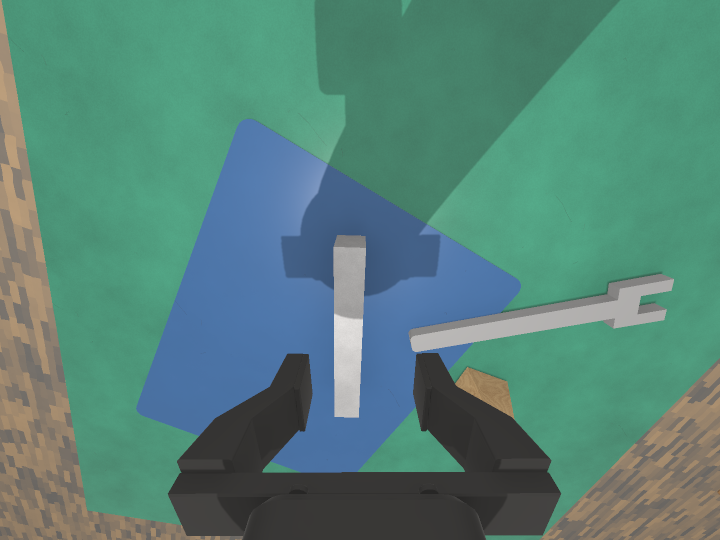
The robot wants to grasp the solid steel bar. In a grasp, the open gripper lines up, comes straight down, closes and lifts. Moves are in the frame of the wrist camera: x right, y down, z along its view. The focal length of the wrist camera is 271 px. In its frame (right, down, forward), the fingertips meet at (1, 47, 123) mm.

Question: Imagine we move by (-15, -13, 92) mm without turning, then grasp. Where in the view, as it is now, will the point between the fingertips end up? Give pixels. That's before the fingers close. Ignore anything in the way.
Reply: (342, 313)

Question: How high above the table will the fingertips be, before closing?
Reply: 13 mm

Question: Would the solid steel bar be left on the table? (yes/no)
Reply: no

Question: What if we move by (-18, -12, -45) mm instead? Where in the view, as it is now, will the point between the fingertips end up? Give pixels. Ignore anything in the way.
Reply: (301, 392)

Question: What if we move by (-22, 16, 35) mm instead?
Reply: (323, 378)
